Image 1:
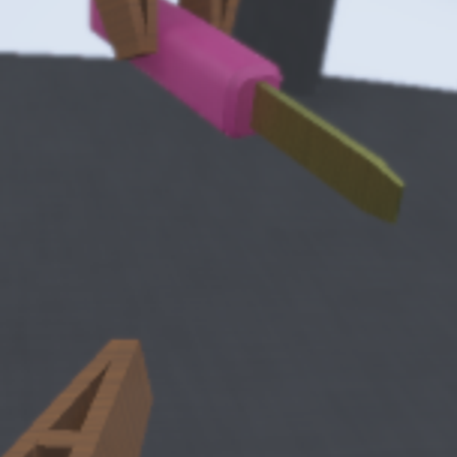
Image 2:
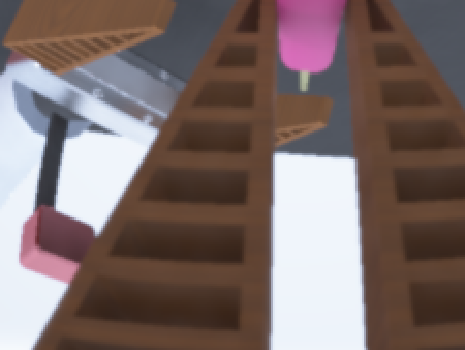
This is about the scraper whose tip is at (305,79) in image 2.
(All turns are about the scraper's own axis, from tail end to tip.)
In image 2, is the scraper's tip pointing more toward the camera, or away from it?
away

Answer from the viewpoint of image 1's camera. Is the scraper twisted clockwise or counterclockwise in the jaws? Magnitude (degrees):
counterclockwise, 8.2 degrees
